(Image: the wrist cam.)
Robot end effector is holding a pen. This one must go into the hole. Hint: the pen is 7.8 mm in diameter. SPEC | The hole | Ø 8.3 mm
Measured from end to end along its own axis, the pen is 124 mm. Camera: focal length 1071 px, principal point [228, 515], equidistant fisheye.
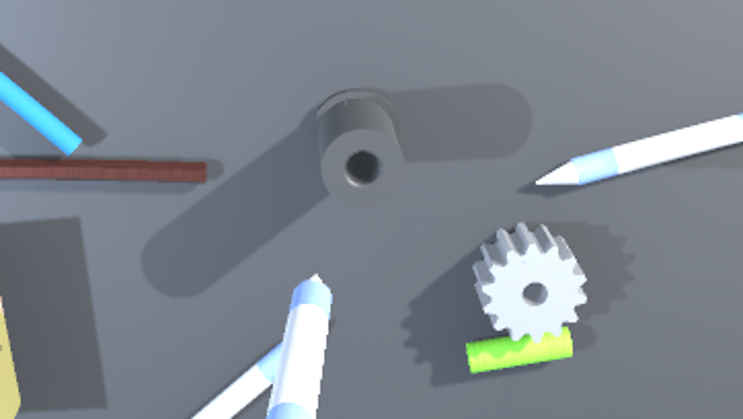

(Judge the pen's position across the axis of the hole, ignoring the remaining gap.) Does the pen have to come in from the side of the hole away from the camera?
Yes
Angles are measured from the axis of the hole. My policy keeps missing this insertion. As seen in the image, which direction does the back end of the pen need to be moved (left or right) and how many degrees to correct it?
Right, 5 degrees
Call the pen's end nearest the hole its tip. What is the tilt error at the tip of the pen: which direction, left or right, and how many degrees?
Right, 5°
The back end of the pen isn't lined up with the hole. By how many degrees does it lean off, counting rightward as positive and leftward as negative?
-5°
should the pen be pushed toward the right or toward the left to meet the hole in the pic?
toward the right
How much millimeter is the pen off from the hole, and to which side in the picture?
13.1 mm to the left
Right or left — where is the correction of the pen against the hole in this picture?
Right
